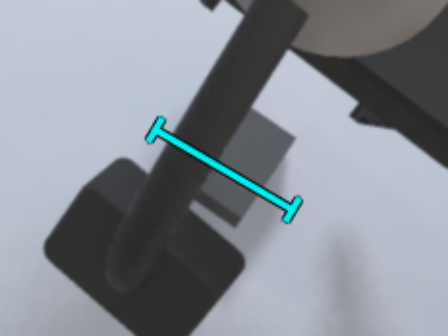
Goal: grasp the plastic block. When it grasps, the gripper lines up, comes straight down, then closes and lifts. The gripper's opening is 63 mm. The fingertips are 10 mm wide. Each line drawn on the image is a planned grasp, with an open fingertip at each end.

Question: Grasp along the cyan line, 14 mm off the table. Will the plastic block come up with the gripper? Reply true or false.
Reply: true
